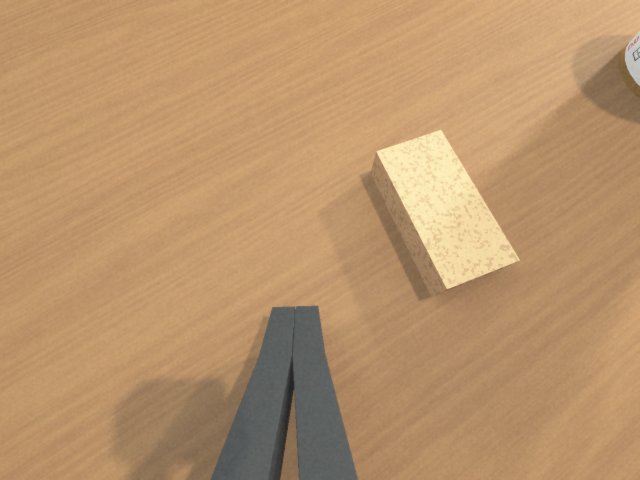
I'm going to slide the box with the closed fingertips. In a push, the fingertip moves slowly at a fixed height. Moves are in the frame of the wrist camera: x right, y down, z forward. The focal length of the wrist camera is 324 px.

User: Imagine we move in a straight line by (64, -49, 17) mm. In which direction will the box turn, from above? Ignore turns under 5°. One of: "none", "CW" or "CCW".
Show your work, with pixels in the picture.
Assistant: The push goes from (296, 320) to (429, 212).
In the picture, it goes mostly right.
The center of mass is at (436, 211).
The push's line passes through the center of mass.
Pushing right, through the center of mass, slides it with almost no turn.
Answer: none
